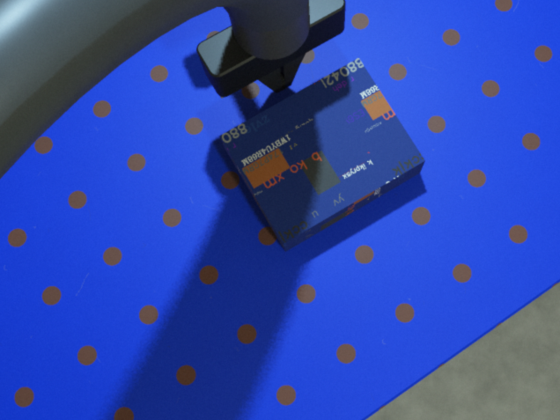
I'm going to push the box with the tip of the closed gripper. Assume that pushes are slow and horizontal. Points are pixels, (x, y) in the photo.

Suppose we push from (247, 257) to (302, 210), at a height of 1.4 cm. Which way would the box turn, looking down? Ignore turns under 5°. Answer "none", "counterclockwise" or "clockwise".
counterclockwise
